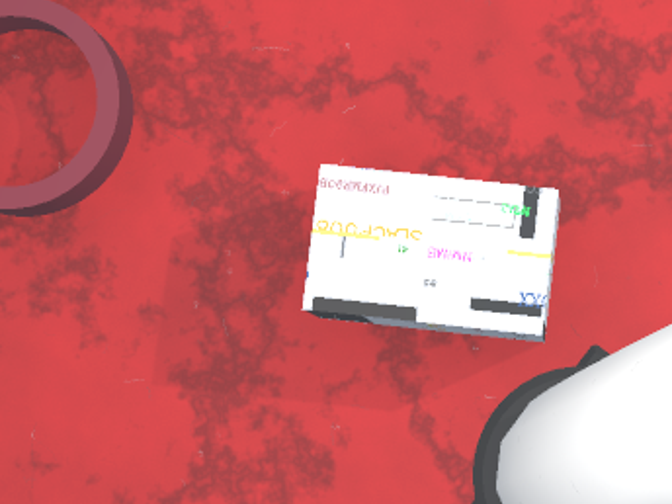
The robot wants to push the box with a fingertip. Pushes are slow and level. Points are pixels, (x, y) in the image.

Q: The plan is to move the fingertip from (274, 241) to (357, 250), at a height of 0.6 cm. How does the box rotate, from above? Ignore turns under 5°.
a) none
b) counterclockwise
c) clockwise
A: a
